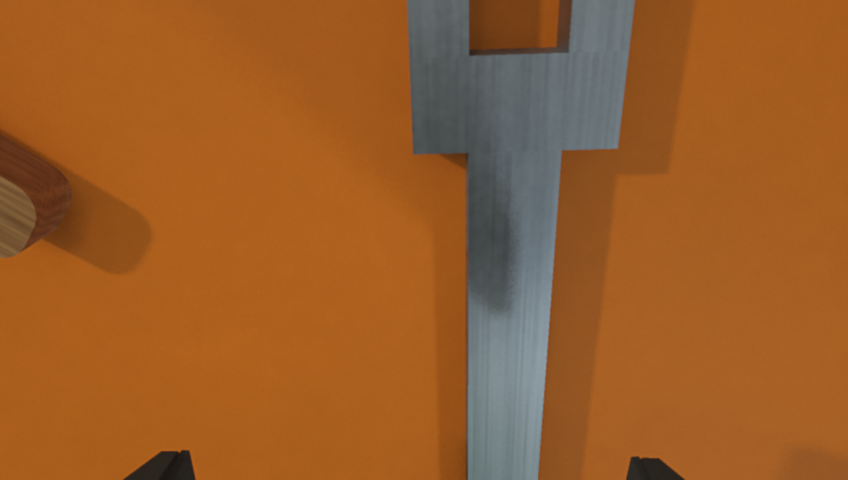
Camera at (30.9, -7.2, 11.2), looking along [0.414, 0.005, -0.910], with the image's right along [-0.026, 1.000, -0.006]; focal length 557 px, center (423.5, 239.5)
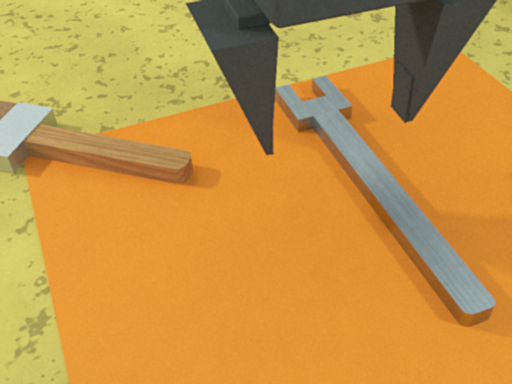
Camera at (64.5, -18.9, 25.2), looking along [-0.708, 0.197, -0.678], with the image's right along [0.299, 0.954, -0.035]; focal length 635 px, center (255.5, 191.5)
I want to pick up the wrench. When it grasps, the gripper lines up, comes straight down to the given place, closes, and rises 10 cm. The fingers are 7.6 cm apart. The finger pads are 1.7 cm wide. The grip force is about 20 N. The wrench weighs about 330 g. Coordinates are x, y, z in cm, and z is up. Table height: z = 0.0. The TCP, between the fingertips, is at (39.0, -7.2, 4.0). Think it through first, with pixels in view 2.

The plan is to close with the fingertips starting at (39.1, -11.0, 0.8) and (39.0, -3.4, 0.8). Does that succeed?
Open fingertips: (269, 189) and (391, 159)
Their height above the table: 0.8 cm
Way in: clear.
The fingers overlap it by 0.3 cm from their tips.
Width at the pads: 1.7 cm
Once gripped, the pads press on it head-on.
Weight: about 330 g
Center of mass: (365, 169), 0.0 cm horizontally from the middle of where it's gripped
The pads can hold that.
Answer: Yes.
